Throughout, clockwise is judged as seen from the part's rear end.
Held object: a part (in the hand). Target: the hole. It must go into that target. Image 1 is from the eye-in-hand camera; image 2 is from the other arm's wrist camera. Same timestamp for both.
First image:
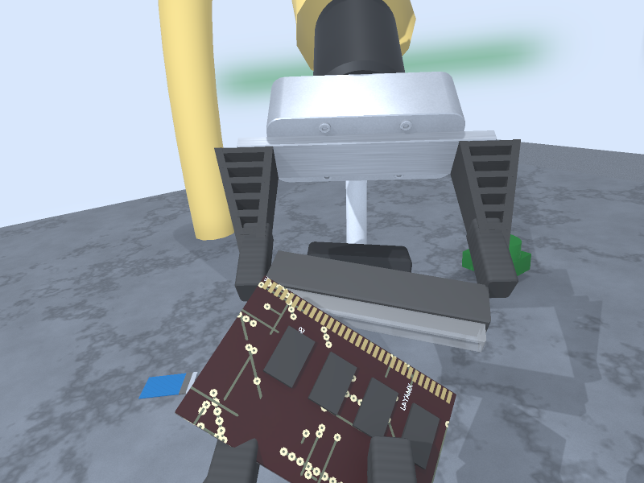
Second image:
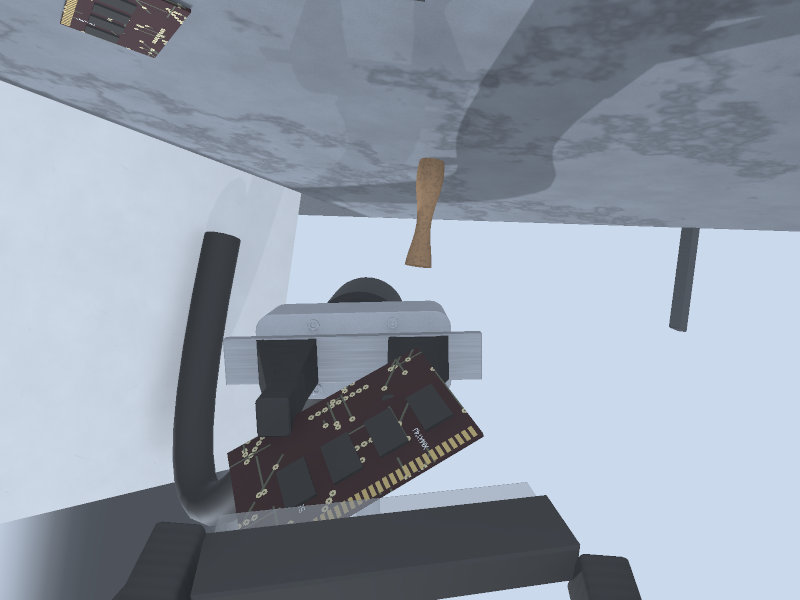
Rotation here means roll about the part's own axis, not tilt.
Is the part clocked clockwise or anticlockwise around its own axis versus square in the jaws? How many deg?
clockwise, 19°
